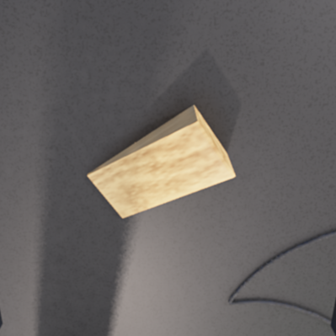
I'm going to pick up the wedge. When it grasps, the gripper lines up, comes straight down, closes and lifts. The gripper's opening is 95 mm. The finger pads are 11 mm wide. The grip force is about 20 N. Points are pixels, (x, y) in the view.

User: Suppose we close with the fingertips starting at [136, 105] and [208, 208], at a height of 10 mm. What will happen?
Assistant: It's held firmly, and lifts cleanly.
